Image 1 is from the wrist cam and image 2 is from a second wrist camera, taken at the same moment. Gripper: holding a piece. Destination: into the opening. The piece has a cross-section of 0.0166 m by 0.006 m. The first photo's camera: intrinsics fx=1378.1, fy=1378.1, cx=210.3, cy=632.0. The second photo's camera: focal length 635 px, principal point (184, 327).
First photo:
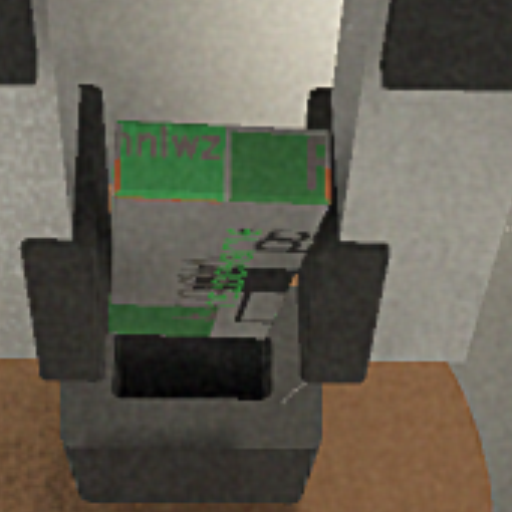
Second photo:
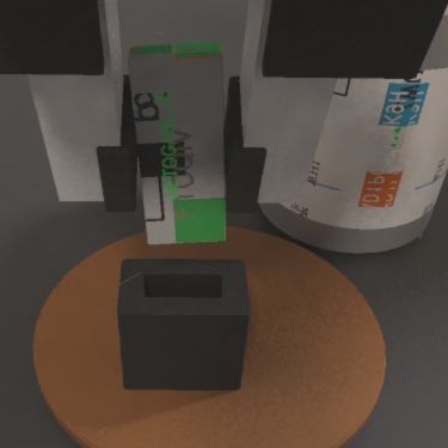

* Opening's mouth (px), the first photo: (191, 366)
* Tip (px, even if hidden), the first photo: (187, 308)
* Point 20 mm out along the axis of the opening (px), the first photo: (192, 299)
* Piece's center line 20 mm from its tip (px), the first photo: (203, 244)
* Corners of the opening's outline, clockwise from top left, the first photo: (111, 332), (272, 333), (272, 400), (110, 398)
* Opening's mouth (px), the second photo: (183, 285)
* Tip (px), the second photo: (186, 236)
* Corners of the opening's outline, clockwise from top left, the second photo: (144, 274), (222, 274), (224, 297), (143, 297)
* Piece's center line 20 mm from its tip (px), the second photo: (181, 149)
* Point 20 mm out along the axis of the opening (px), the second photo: (184, 215)
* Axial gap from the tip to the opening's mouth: 15 mm
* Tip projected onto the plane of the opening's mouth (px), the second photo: (185, 288)
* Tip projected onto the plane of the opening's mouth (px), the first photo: (187, 357)
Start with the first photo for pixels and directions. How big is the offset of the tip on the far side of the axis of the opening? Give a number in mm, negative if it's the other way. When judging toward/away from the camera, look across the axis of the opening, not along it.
1
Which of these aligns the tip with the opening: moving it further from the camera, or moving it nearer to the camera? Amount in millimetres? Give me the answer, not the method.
Nearer, 1 mm
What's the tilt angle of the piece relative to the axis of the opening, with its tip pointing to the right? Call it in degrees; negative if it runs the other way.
-4.1
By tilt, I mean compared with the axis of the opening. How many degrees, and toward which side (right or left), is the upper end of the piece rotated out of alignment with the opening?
4.1° to the right
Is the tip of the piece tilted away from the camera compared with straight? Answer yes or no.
yes
